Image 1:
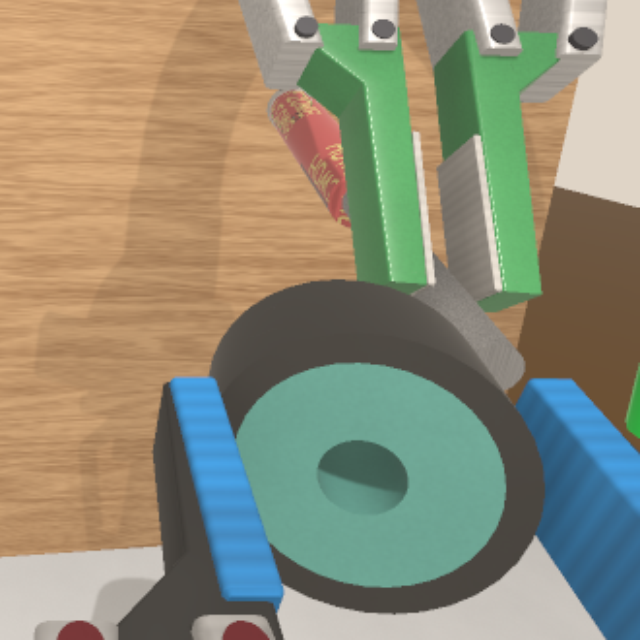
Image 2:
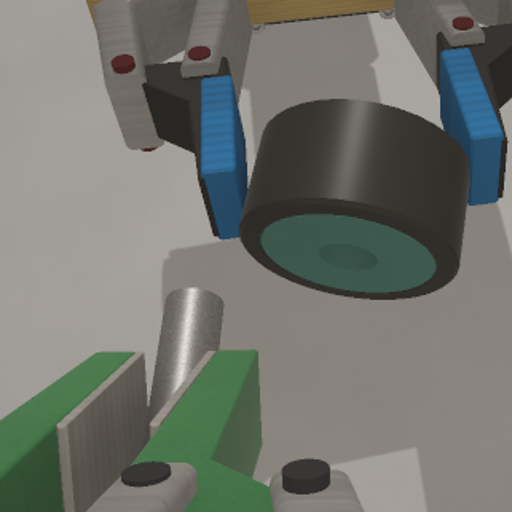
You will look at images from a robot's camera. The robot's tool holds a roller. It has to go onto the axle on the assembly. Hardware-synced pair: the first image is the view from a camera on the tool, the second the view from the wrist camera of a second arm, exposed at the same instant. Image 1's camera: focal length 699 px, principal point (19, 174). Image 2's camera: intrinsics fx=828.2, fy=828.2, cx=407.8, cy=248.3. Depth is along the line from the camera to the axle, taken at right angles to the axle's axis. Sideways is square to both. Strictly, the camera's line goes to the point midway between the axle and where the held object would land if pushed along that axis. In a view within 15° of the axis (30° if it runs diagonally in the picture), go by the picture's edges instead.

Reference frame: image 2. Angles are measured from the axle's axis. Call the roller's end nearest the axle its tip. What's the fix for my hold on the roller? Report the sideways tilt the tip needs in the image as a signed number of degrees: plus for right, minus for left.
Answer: 8°

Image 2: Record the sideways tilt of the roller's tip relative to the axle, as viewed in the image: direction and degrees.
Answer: Left, 8°

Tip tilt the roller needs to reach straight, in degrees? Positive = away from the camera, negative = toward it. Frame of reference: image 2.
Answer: -11°

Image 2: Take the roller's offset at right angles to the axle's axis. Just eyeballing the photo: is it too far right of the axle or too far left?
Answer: It's too far right.

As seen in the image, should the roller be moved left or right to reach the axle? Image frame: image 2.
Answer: Left

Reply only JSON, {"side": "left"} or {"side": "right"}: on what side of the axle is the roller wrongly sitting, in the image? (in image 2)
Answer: {"side": "right"}
